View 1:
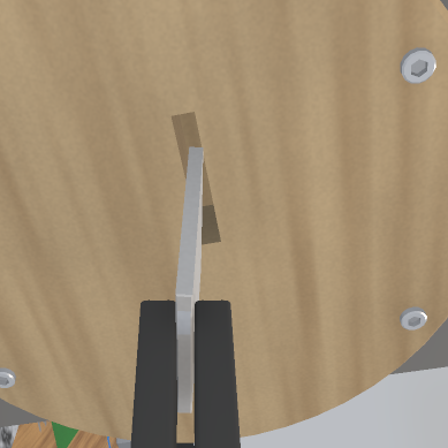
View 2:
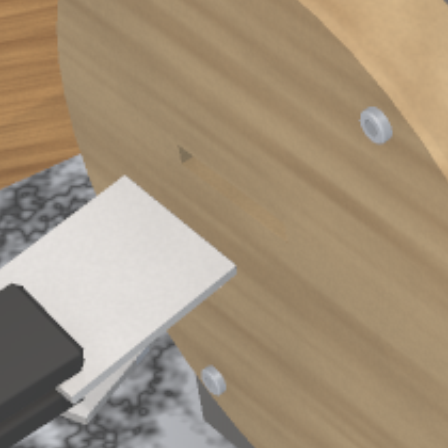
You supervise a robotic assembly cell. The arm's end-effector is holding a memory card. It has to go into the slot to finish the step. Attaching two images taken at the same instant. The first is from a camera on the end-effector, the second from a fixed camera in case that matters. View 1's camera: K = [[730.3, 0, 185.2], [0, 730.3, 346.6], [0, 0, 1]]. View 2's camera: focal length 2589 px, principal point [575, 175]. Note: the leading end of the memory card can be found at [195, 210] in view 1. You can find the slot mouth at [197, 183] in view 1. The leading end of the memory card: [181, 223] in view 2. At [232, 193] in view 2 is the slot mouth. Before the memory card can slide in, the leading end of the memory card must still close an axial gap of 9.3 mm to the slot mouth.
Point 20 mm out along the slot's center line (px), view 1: [199, 252]
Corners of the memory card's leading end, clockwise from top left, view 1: [189, 146], [203, 146], [201, 266], [189, 265]
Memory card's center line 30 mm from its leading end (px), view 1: [185, 348]
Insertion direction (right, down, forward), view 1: [0.00, -0.69, 0.72]
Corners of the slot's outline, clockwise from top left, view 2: [178, 144], [285, 224], [287, 243], [181, 163]
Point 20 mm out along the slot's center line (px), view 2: [125, 259]
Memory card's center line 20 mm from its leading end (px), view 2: [79, 302]
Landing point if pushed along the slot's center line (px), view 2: [230, 193]
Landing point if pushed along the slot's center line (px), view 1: [195, 180]

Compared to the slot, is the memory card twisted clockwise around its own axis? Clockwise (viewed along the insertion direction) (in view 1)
Yes

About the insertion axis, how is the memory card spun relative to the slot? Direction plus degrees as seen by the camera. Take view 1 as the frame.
CW 11°

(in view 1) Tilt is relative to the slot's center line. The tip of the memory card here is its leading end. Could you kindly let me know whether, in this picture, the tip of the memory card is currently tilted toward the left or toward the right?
The tip is tilted toward the right.

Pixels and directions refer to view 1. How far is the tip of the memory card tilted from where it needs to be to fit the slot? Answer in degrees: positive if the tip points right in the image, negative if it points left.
+3°

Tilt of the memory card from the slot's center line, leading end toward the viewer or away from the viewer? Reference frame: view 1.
Toward
